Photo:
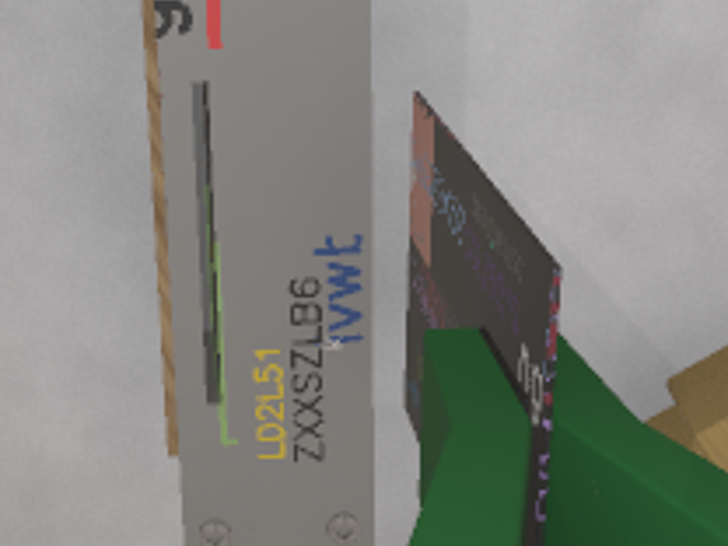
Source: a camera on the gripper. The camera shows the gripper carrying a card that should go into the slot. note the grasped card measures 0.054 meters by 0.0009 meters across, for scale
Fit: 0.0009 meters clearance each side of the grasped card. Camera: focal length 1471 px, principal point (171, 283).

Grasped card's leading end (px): (411, 254)
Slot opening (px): (207, 249)
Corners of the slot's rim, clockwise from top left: (191, 82), (207, 81), (221, 404), (206, 404)
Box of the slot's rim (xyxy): [191, 81, 221, 404]
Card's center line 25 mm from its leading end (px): (439, 307)
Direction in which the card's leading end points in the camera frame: [-0.01, -0.33, 0.94]
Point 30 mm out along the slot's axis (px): (214, 313)
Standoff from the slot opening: 0.2 cm
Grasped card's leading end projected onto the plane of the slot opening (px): (409, 251)
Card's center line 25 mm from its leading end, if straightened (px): (439, 307)

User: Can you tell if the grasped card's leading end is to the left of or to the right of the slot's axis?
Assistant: Right

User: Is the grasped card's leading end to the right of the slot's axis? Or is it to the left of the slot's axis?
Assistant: Right

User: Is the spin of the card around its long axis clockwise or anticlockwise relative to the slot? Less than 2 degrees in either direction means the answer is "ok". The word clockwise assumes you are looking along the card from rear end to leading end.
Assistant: ok

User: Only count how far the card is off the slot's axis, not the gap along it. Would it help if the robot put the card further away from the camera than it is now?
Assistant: No

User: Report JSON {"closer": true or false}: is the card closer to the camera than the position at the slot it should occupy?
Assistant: {"closer": false}
